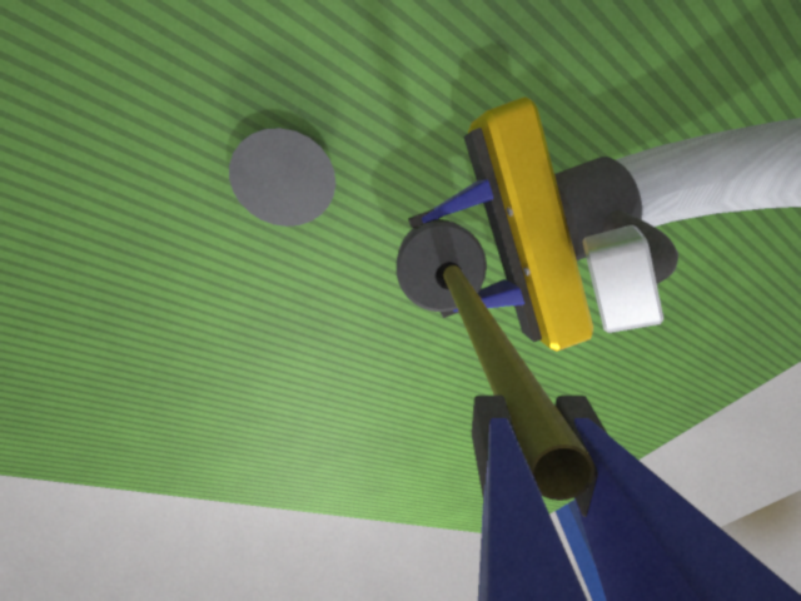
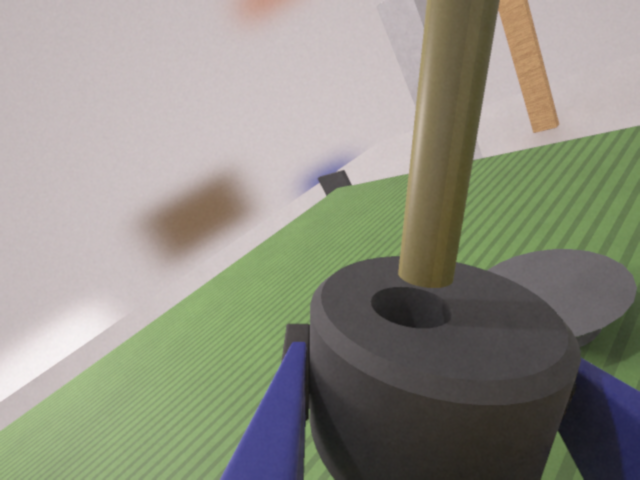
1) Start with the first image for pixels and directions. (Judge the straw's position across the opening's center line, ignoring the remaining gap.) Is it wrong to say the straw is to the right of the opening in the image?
No

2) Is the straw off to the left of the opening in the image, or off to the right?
It's off to the right.

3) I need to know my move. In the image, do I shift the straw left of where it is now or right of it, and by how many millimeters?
Left of it, 1 mm

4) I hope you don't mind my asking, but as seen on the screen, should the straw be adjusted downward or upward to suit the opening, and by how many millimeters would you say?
Downward, 2 mm

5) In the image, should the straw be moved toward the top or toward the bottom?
Bottom

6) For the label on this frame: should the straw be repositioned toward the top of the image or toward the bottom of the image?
Bottom
